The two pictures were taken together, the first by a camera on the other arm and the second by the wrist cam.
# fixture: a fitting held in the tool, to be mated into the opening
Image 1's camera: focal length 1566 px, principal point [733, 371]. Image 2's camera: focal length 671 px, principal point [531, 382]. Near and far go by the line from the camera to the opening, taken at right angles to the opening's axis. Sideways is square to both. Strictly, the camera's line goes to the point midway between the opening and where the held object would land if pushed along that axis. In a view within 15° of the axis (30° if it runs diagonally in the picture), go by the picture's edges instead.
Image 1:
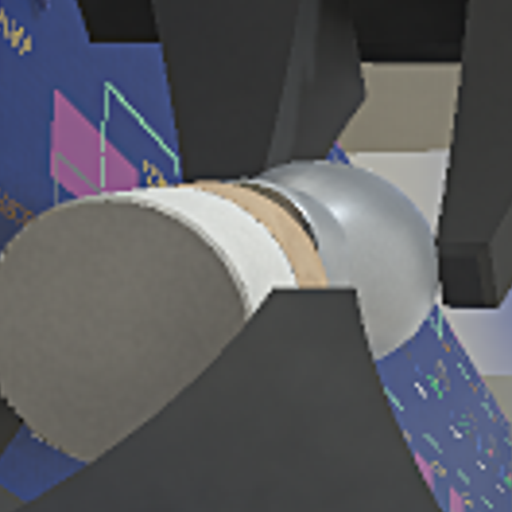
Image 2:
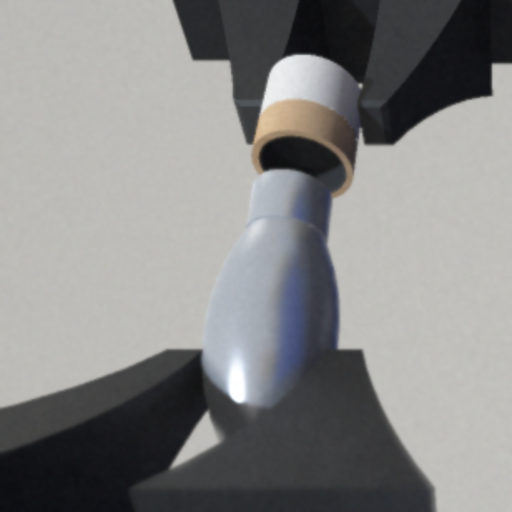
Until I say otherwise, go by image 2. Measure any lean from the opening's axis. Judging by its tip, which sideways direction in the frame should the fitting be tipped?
Right
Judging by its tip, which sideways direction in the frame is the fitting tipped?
Left
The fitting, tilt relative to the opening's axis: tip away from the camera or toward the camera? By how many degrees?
toward, 6 degrees
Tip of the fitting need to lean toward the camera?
No
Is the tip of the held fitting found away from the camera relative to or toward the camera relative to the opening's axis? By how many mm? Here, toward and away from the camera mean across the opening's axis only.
toward, 3 mm
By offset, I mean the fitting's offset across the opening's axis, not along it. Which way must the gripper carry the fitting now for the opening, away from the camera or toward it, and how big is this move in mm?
Away from the camera, 3 mm.
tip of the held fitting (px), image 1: [242, 260]
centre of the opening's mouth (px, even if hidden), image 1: [213, 299]
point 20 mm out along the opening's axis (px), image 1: [273, 277]
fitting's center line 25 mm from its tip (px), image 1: [310, 265]
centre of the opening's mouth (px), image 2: [303, 167]
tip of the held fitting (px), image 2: [293, 192]
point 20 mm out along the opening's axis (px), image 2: [290, 238]
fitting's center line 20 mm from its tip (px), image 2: [282, 273]
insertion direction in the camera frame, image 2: [-0.01, -0.90, 0.44]
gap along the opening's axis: 10 mm
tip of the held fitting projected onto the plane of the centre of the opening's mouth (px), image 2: [300, 158]
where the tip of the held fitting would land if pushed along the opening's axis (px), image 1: [210, 269]
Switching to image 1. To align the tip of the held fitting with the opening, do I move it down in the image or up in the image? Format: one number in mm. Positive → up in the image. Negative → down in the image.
-3
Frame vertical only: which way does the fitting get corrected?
Toward the bottom
